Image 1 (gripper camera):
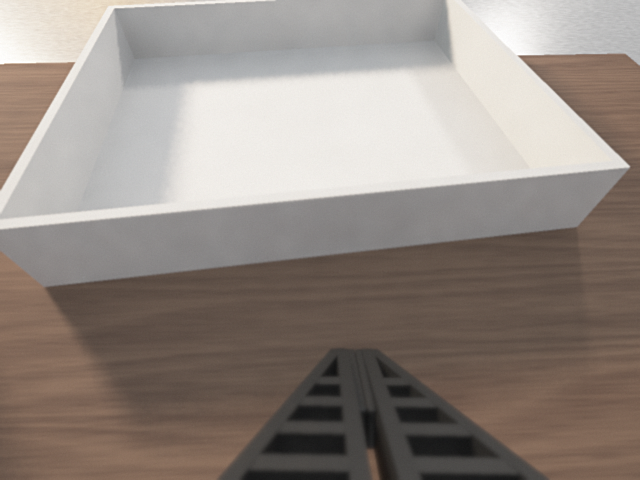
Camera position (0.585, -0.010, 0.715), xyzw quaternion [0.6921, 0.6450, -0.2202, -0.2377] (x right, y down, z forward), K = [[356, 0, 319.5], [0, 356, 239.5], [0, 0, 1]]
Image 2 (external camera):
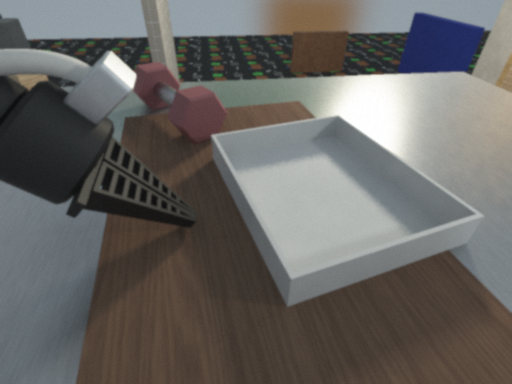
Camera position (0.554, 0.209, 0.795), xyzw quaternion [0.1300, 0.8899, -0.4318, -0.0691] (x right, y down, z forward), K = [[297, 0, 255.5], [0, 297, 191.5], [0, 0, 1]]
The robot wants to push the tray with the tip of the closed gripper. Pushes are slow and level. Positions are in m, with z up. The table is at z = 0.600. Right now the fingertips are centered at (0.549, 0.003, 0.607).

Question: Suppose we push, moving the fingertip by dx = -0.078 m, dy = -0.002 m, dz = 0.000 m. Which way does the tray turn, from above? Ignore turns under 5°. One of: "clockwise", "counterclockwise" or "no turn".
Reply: no turn

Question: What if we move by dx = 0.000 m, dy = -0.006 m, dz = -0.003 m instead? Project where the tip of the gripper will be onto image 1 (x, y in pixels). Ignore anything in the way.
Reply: (335, 369)

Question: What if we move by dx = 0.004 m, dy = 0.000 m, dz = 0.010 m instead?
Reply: (358, 366)

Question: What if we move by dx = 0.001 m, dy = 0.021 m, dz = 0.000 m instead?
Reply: (422, 361)

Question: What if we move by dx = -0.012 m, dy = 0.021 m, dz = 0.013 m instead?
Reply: (421, 304)

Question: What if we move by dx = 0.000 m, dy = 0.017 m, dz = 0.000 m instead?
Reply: (410, 358)
